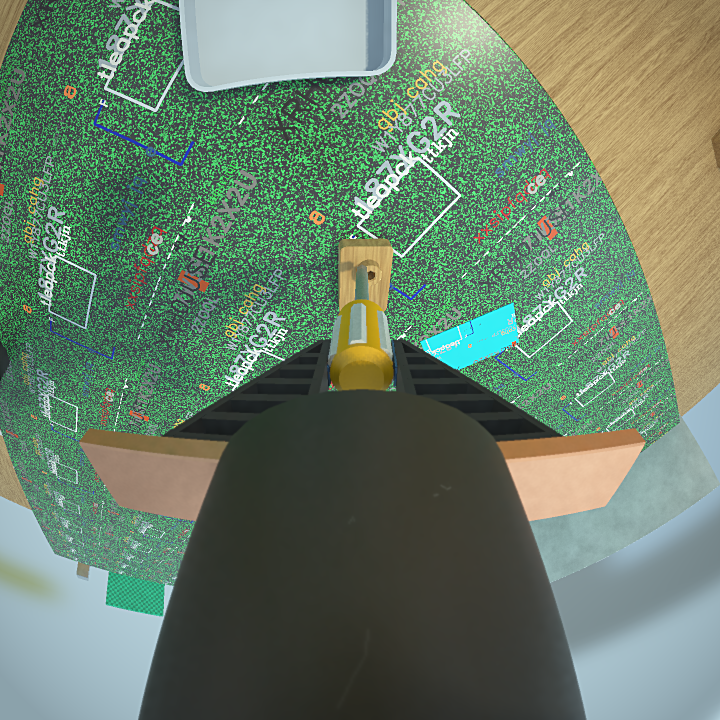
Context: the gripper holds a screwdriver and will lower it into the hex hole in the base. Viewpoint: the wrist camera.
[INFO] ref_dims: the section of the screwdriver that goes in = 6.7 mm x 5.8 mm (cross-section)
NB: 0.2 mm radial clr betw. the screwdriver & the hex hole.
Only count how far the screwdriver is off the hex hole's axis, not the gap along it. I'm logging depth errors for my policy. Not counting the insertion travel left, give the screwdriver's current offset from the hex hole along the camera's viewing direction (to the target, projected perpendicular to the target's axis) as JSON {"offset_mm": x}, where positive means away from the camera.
{"offset_mm": -9.3}

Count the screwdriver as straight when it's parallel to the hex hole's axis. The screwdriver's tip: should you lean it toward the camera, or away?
toward

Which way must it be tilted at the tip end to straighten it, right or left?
left

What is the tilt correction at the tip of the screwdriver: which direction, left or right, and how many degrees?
Left, 4°

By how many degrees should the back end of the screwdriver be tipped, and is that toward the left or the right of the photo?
4°, toward the right.

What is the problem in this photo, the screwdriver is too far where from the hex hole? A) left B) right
A

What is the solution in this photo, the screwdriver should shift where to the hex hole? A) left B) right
B
